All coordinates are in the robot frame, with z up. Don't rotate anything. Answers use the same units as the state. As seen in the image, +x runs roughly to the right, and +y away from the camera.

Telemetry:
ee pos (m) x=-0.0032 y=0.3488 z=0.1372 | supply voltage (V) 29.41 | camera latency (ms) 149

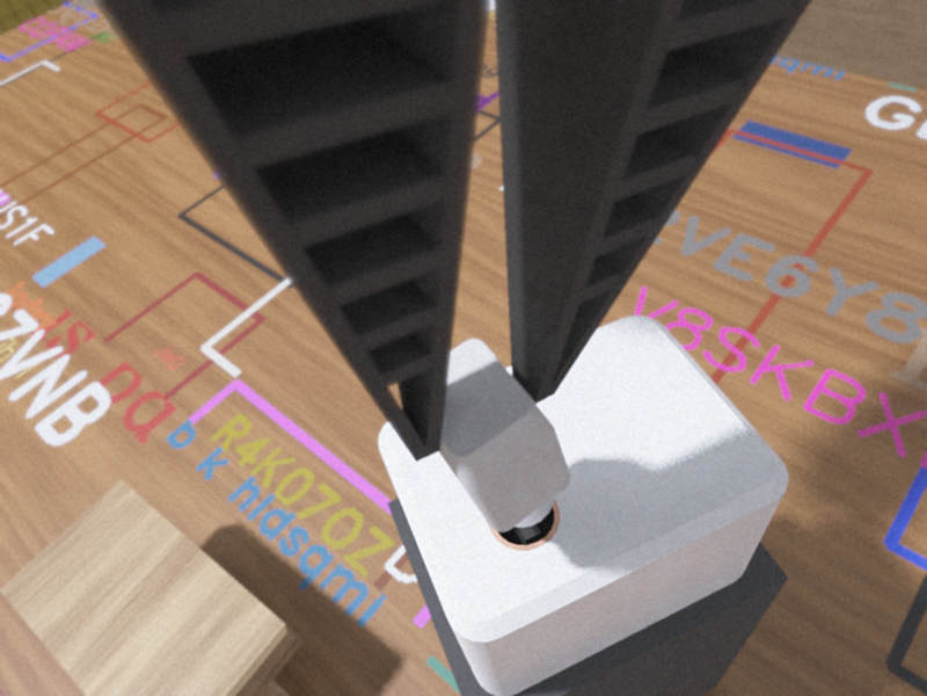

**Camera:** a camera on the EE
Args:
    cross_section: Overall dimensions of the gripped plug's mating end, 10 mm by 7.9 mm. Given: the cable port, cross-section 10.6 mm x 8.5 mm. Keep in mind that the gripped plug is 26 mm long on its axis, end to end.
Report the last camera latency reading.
149 ms
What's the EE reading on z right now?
0.1372
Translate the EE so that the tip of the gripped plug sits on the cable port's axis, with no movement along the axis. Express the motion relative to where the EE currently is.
x=-0.0003 y=0.0007 z=0.0000
